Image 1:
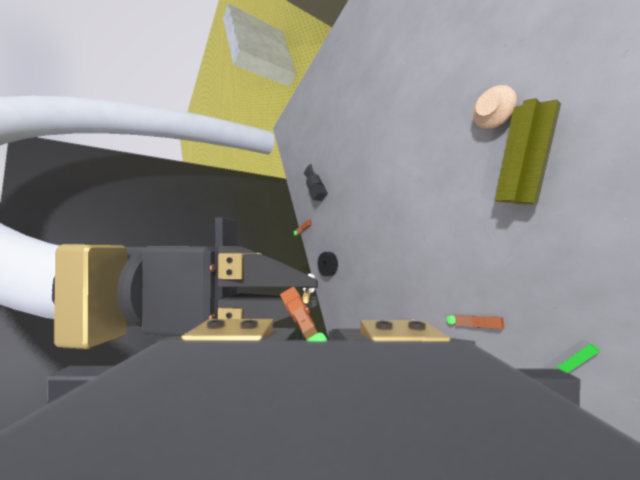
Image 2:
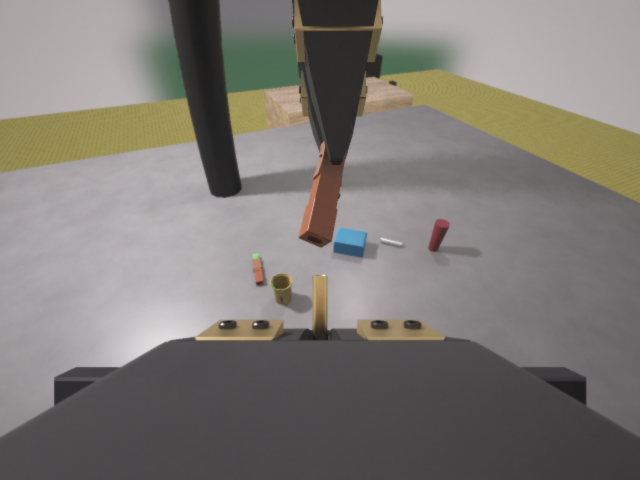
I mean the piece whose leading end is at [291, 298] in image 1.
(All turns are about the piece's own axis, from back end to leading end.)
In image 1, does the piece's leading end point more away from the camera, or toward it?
Away
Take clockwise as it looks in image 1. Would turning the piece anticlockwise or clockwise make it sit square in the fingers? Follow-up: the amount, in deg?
27° clockwise
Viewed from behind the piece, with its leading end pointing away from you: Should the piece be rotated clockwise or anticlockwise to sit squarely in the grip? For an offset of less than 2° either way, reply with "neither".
Clockwise
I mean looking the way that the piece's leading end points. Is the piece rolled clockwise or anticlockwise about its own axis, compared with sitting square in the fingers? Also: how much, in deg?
27° anticlockwise
